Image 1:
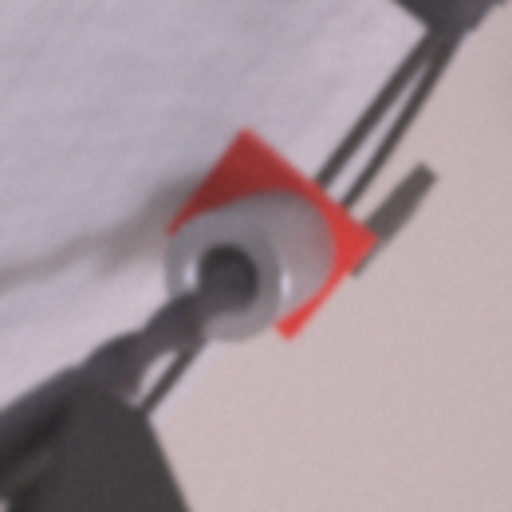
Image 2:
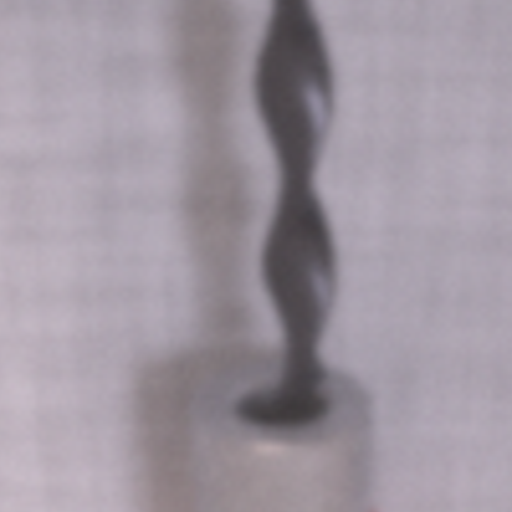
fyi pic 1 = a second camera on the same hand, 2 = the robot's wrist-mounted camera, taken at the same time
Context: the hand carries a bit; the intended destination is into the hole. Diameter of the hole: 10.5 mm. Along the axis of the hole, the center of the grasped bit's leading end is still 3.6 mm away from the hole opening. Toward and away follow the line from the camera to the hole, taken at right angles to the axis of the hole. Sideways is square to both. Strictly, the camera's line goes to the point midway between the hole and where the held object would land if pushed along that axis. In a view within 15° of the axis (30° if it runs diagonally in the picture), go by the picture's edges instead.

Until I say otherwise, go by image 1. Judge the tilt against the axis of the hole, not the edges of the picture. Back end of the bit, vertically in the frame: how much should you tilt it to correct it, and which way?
2°, up
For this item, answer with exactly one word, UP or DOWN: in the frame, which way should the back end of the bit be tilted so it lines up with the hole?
UP
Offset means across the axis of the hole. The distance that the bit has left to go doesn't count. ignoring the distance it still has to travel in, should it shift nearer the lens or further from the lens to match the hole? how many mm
further from the lens, 3.2 mm
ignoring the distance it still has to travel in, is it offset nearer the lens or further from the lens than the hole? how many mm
nearer the lens, 3.2 mm
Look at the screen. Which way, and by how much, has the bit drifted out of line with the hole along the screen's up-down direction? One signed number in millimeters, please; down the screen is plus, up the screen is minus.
+2.2 mm
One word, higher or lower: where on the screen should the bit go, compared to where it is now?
higher
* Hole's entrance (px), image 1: (223, 278)
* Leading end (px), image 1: (238, 286)
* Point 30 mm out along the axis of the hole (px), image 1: (140, 324)
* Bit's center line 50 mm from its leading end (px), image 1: (90, 391)
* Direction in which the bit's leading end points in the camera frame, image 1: [0.45, -0.26, 0.85]
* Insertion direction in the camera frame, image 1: [0.47, -0.23, 0.85]
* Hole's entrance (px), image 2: (281, 400)
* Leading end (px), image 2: (301, 385)
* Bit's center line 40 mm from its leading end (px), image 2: (291, 30)
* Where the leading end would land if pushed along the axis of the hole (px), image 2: (301, 414)
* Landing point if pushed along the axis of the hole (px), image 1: (246, 281)
